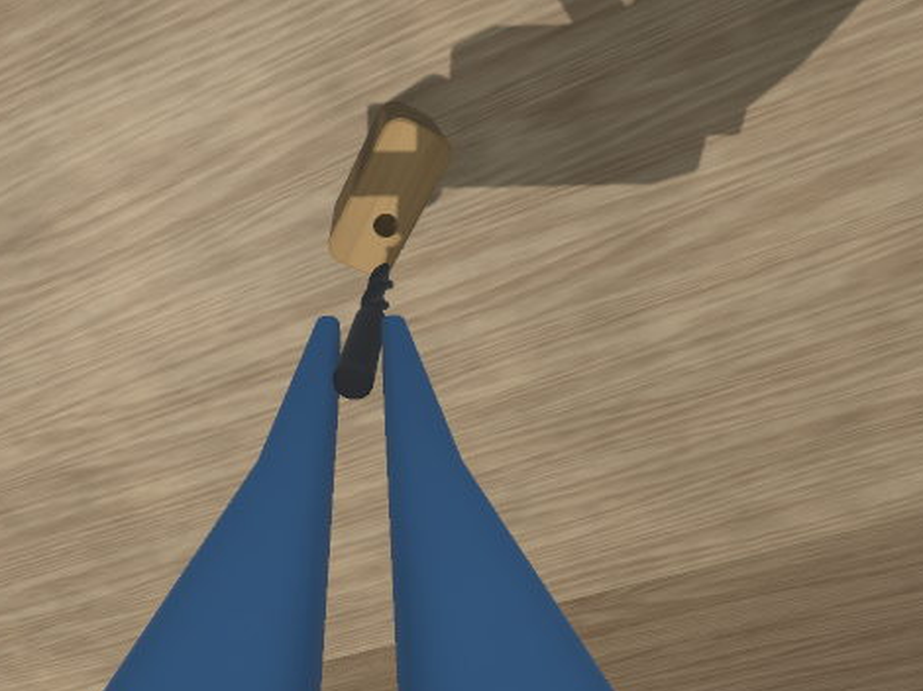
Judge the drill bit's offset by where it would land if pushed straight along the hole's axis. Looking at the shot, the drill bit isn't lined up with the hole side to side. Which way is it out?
Left

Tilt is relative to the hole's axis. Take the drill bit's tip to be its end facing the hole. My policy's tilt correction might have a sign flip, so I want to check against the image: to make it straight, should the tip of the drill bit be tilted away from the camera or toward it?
The tip should be tilted toward the camera.

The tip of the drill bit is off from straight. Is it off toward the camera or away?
away

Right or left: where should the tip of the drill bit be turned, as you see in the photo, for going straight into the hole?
left

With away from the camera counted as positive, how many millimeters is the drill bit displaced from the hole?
15 mm
